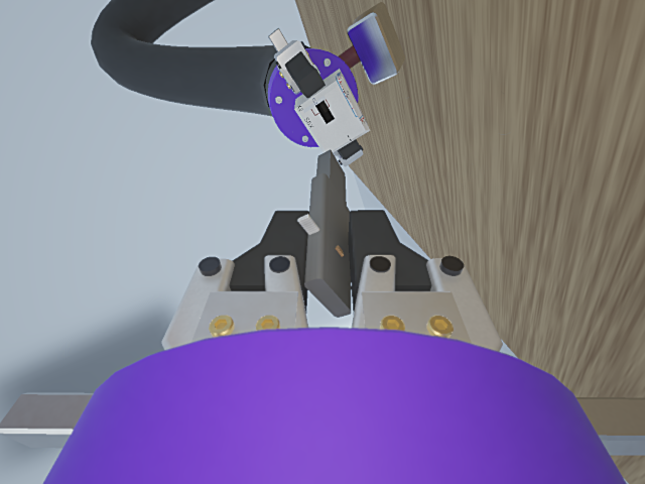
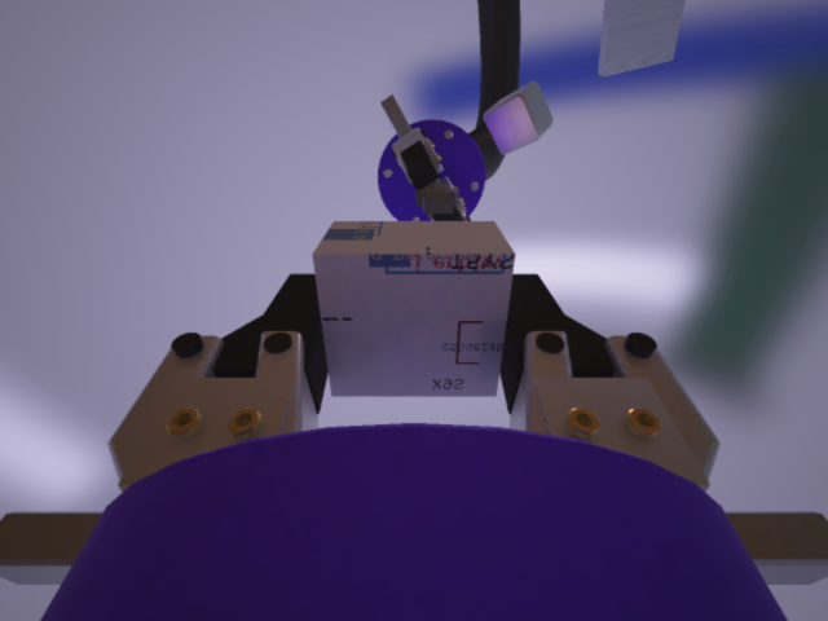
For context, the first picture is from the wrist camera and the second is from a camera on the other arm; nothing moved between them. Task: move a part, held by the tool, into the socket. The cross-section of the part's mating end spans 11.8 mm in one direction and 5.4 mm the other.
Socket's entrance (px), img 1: (325, 112)
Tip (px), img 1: (331, 164)
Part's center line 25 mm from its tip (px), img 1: (331, 203)
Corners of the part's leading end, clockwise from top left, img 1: (318, 155), (330, 149), (344, 172), (333, 178)
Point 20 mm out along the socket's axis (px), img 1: (326, 124)
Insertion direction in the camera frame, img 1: [-0.03, -0.65, 0.76]
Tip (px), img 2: (438, 207)
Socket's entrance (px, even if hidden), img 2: (442, 289)
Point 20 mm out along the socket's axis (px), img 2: (438, 258)
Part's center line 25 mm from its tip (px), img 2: (435, 198)
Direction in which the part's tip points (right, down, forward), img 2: [0.01, 0.41, -0.91]
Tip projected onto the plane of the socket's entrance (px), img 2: (456, 282)
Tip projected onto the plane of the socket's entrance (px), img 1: (324, 105)

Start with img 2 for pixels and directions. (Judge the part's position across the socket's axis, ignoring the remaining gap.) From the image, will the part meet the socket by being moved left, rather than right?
Yes

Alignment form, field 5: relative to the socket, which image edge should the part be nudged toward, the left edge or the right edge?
Left edge

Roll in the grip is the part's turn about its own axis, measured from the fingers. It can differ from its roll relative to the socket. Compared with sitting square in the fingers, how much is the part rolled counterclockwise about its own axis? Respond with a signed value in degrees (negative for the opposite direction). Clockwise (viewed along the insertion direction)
29

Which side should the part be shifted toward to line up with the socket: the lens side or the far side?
the far side

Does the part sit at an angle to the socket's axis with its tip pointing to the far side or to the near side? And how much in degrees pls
5° to the near side

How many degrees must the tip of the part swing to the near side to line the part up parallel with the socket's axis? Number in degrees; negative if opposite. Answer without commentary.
-5

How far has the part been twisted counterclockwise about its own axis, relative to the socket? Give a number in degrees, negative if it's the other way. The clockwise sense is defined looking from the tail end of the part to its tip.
-2

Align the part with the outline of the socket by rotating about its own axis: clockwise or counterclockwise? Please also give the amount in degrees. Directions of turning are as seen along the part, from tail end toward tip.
2° counterclockwise
